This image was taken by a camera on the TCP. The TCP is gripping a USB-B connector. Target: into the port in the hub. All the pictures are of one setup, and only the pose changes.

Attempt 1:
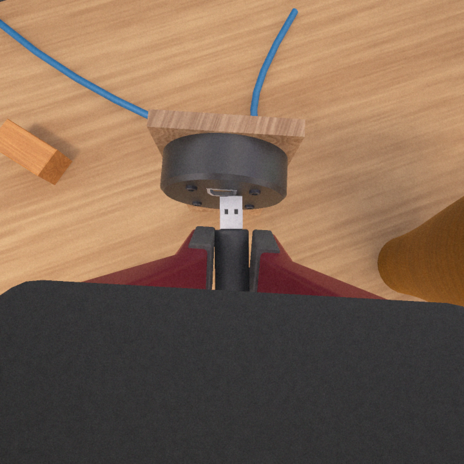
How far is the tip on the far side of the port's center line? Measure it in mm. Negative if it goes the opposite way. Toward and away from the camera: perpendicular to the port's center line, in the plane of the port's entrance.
2
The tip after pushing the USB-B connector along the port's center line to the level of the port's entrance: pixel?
(230, 194)

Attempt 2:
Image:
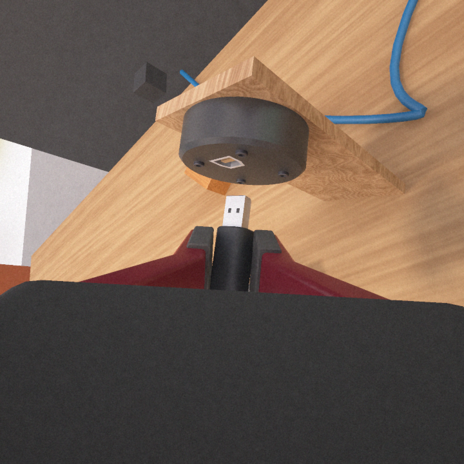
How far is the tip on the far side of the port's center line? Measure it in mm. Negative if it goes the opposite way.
5
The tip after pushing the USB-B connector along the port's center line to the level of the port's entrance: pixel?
(243, 169)

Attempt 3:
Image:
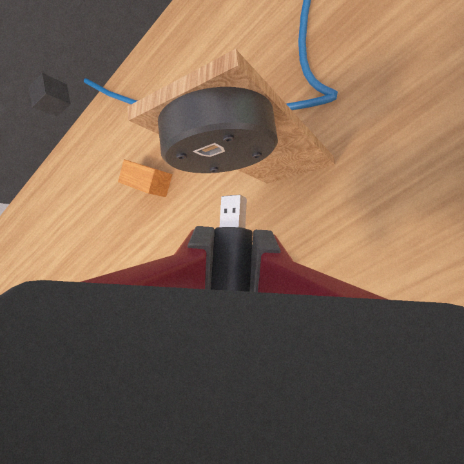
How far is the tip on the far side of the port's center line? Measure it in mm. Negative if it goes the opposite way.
-3
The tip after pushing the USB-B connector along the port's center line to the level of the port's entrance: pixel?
(228, 145)

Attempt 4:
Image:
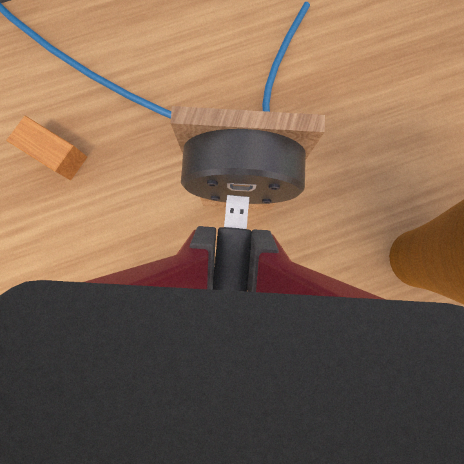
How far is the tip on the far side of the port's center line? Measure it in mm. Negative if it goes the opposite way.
1
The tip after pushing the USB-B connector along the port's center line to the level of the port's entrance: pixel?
(238, 188)

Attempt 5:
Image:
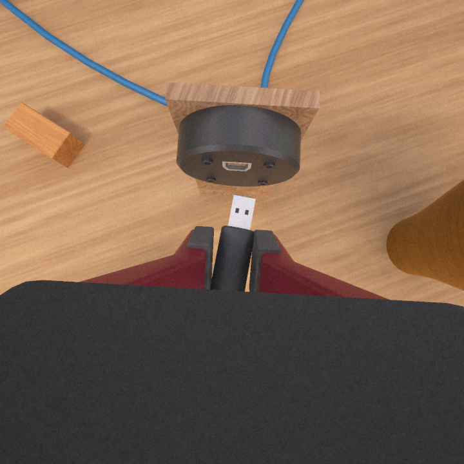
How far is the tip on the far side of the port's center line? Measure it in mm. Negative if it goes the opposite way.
3
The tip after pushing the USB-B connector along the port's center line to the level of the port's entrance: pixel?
(245, 169)

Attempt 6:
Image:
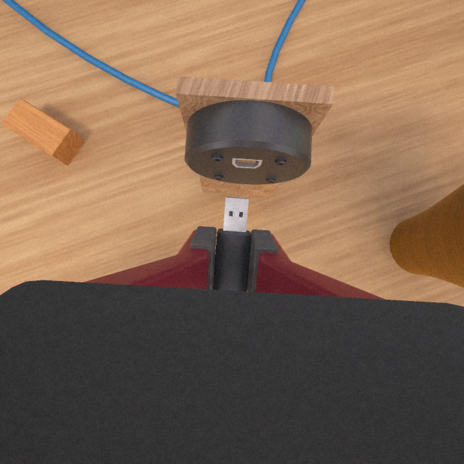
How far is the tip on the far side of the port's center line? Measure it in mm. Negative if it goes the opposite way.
0
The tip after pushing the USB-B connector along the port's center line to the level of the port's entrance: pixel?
(238, 163)

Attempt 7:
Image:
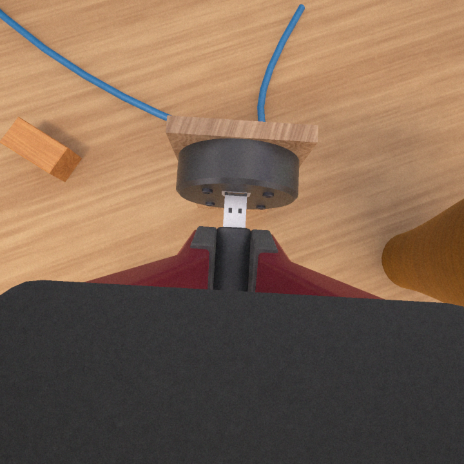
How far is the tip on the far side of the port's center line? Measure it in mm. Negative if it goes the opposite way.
0
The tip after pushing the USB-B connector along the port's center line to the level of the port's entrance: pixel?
(235, 194)

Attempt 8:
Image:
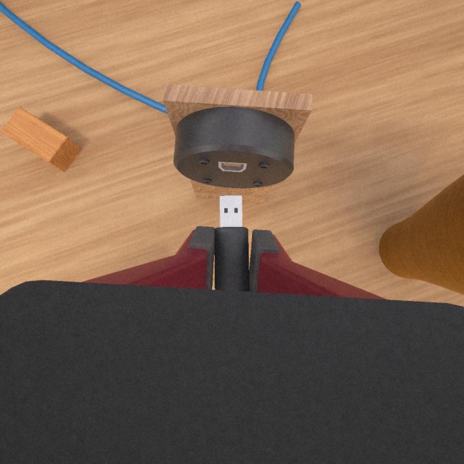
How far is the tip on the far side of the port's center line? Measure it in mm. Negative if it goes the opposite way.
0
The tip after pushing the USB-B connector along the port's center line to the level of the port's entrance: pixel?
(232, 167)
